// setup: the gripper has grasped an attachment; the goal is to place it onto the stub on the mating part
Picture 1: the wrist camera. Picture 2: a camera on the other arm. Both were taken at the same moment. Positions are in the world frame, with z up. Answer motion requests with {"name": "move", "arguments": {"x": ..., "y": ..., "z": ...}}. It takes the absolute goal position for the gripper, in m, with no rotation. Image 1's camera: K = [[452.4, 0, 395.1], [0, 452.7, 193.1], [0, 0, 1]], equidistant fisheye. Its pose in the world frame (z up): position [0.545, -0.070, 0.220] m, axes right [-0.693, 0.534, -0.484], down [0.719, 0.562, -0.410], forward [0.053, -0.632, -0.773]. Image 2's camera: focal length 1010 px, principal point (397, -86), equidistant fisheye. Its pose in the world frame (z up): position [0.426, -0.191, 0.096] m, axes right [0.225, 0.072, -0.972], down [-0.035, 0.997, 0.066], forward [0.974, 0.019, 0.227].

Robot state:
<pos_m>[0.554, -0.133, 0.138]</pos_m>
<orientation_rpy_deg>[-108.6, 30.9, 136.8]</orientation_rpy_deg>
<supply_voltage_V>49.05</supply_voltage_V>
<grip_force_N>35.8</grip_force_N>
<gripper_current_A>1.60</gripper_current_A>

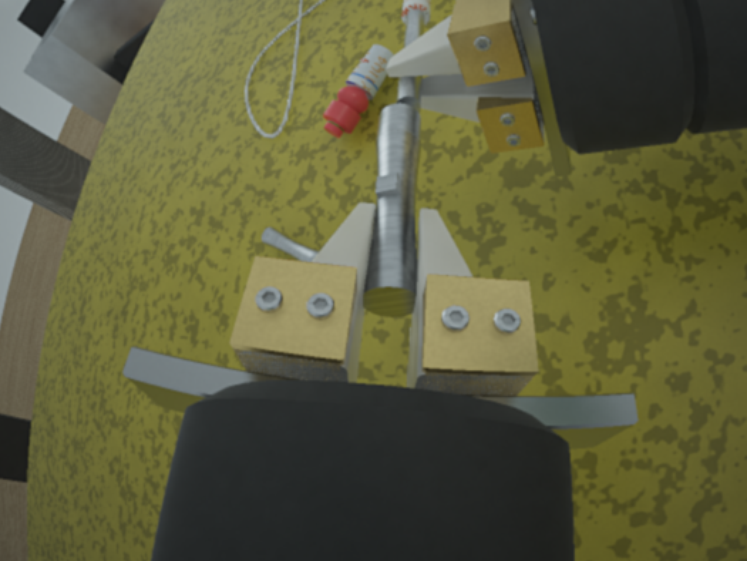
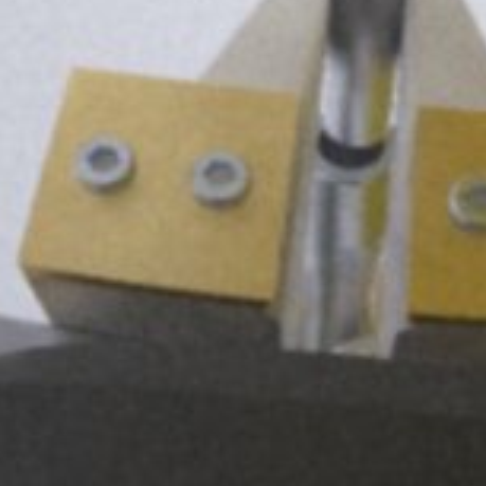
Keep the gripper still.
{"name": "move", "arguments": {"x": 0.554, "y": -0.133, "z": 0.138}}
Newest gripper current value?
1.60 A
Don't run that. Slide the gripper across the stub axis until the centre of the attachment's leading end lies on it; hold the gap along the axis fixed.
{"name": "move", "arguments": {"x": 0.552, "y": -0.132, "z": 0.137}}
